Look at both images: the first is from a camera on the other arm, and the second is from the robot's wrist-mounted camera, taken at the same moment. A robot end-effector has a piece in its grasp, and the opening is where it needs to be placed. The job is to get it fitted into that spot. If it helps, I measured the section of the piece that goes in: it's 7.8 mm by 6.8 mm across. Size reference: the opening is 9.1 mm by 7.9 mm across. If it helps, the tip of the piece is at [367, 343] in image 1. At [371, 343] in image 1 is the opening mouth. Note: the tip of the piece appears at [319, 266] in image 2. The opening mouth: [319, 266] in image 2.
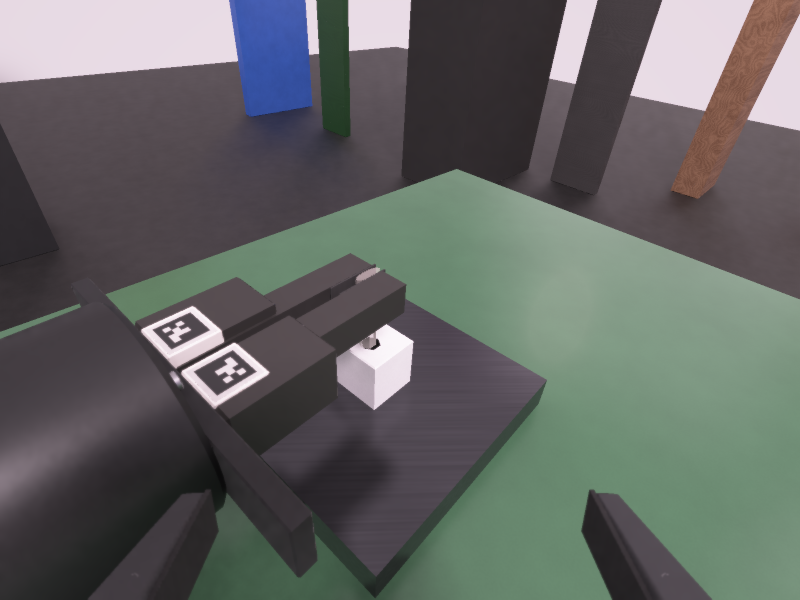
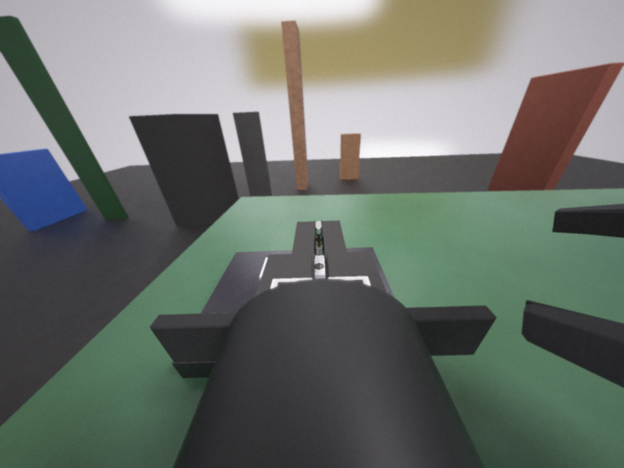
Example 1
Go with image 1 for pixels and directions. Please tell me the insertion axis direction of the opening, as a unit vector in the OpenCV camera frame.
[-0.05, 0.80, 0.60]
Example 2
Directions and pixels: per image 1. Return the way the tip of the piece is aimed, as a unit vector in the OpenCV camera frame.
[-0.05, 0.79, 0.61]
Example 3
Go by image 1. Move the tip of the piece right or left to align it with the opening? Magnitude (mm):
1.7 mm right
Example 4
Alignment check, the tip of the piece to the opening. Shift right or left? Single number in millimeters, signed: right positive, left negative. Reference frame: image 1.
1.7
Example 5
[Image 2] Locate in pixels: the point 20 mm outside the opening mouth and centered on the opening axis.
[318, 245]
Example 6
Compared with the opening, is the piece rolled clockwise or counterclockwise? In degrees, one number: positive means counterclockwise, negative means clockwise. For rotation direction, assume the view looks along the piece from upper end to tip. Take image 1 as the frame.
0
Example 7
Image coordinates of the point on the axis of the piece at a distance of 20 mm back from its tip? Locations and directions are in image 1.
[367, 307]
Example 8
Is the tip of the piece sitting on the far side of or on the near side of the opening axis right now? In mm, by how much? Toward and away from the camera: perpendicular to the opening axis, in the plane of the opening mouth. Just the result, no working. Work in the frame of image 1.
2.5 mm to the near side
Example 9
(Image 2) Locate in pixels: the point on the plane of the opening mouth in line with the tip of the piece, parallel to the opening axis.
[319, 268]
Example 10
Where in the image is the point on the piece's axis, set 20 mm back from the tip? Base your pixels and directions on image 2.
[319, 244]
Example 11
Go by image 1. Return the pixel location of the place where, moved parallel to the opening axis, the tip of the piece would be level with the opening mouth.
[367, 347]
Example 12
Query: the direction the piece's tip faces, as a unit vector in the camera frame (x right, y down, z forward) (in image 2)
[0.03, 0.86, 0.51]
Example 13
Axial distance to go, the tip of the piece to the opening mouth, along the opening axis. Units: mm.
2.5 mm
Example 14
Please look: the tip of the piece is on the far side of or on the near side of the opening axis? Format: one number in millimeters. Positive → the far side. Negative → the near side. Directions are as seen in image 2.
-3.0
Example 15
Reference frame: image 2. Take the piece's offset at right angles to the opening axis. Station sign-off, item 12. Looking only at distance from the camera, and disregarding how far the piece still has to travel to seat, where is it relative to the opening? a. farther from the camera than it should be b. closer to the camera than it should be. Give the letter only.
b
